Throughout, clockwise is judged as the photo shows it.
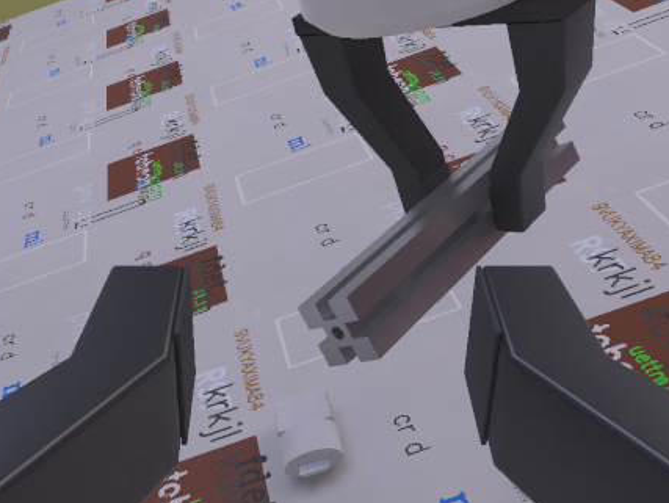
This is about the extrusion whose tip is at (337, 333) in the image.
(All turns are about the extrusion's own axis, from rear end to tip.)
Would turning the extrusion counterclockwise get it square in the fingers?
no
